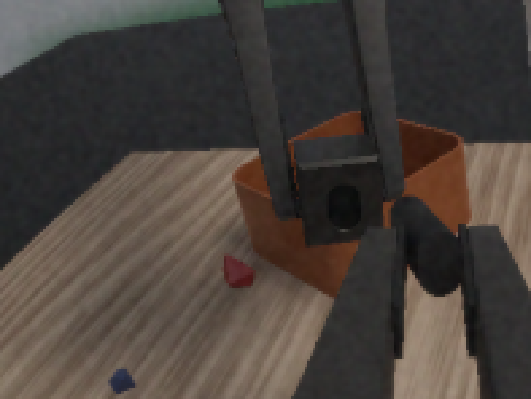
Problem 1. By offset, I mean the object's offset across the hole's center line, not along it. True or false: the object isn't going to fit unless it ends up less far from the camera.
False
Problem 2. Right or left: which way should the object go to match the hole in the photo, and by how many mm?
Left, 13.4 mm
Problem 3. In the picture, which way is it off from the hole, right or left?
right
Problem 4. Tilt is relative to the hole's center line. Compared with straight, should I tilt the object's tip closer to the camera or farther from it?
Closer to the camera.
